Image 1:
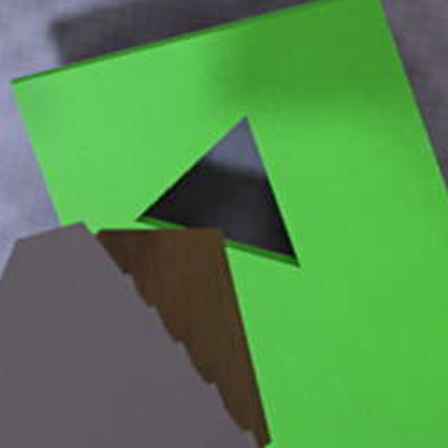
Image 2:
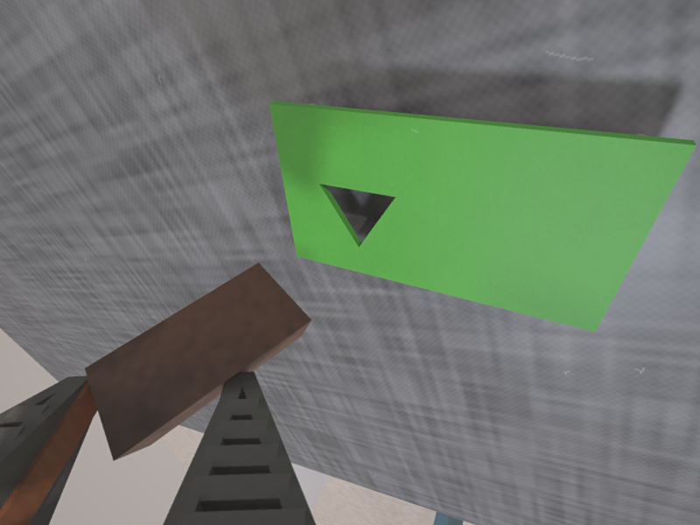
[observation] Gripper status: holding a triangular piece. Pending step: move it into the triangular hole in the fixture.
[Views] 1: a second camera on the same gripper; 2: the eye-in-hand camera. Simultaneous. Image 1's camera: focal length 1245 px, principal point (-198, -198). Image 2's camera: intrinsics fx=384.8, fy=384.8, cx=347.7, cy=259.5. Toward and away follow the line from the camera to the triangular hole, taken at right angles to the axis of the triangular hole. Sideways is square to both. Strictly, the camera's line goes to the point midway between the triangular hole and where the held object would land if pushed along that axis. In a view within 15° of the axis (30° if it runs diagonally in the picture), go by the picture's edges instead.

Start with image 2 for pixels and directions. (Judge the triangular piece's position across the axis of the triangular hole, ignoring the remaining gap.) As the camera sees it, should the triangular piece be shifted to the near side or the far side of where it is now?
the near side
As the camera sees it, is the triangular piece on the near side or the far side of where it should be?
the far side
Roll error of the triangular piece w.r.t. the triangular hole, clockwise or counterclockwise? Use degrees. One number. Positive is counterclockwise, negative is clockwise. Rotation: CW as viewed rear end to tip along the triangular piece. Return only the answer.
-1
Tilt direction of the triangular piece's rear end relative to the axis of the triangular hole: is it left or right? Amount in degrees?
Left, 19°
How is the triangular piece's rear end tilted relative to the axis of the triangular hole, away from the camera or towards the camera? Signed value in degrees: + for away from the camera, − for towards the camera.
23
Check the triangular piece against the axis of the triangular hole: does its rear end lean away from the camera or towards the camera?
Away
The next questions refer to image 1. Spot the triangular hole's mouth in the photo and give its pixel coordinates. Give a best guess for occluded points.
(225, 201)
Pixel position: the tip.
(189, 338)
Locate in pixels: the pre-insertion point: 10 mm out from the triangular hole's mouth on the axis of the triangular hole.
(227, 237)
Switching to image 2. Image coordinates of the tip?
(289, 306)
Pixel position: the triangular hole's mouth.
(357, 210)
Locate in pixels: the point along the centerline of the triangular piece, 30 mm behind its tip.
(154, 398)
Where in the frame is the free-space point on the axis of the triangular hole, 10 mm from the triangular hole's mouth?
(340, 231)
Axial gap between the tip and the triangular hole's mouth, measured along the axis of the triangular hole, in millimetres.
33 mm
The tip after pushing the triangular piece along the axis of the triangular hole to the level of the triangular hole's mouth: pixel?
(353, 222)
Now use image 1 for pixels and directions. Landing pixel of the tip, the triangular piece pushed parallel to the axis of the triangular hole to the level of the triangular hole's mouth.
(190, 198)
